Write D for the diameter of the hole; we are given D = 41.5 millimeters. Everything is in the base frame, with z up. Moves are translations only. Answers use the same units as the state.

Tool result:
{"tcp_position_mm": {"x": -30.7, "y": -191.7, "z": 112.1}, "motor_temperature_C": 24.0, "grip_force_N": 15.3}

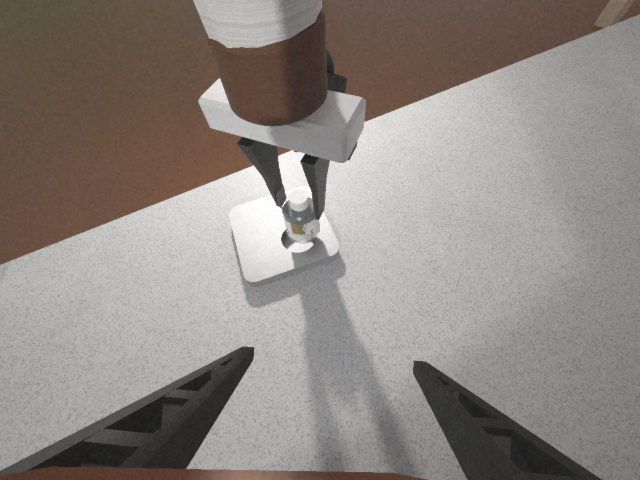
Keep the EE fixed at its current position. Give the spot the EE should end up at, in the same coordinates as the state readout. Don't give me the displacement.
{"x": -30.7, "y": -191.7, "z": 112.1}
